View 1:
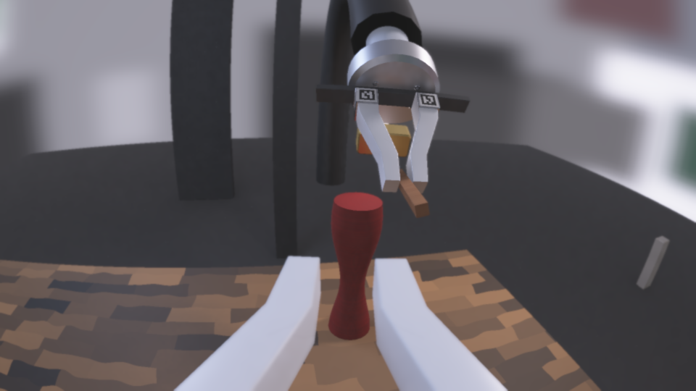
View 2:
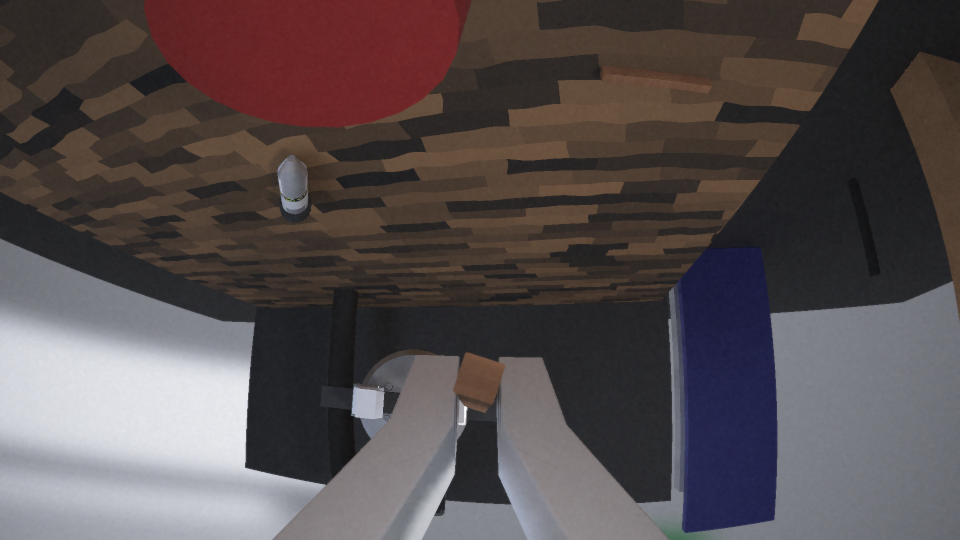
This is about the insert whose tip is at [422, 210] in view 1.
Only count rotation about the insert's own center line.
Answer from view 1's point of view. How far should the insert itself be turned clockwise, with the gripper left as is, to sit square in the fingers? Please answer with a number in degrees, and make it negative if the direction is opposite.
17

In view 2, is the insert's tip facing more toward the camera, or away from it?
Away

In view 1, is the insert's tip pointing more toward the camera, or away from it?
Toward
